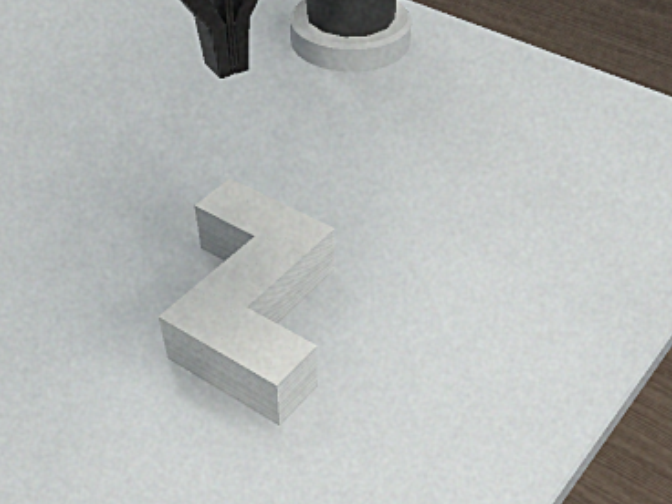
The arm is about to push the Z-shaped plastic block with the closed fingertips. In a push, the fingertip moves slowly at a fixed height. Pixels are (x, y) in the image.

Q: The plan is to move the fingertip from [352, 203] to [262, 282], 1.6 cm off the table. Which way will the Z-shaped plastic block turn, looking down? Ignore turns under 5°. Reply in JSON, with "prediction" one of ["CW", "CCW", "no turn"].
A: {"prediction": "no turn"}
